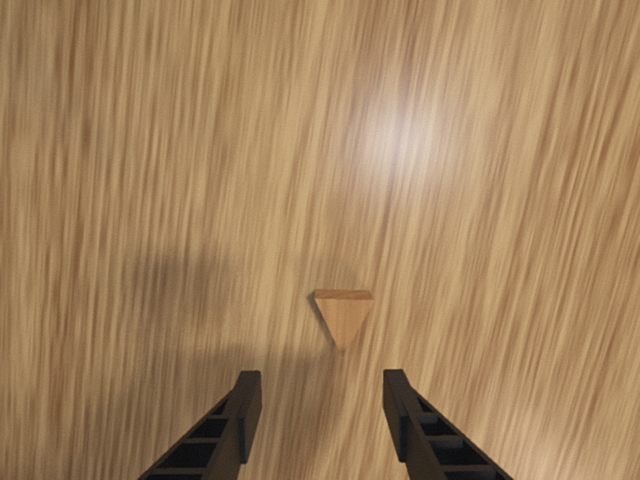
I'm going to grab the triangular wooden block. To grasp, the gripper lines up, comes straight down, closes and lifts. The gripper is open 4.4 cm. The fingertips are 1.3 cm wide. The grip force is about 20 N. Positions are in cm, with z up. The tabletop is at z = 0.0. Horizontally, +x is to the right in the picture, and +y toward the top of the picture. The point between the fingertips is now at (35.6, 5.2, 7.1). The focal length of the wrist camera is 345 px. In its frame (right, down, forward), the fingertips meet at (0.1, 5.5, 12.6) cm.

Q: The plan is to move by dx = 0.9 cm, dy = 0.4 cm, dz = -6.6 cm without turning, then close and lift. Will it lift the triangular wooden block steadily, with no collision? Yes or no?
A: Yes

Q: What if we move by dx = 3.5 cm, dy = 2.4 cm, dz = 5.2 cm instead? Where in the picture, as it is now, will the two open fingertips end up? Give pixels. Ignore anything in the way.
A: (388, 423) and (600, 421)

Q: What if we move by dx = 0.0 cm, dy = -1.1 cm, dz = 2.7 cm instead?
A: (247, 474) and (397, 473)

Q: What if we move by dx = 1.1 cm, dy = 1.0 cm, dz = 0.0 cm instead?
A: (290, 364) and (412, 363)

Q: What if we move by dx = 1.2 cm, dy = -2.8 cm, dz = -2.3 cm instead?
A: (300, 420) and (399, 419)
